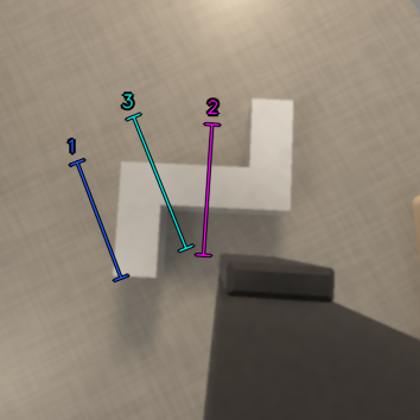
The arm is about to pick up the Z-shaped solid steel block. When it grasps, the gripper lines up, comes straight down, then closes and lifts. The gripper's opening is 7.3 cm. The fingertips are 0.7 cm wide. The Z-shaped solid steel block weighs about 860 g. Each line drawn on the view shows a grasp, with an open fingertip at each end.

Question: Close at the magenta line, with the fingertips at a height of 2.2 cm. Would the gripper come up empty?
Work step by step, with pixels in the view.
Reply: Open fingertips: (203, 255) and (212, 124)
Way in: clear.
The fingers overlap it by 0.8 cm from their tips.
Width at the pads: 2.1 cm
Once gripped, the pads press on it head-on.
Weight: about 860 g
Center of mass: (205, 190), 0.1 cm horizontally from the middle of where it's gripped
The pads can hold that.
Answer: No
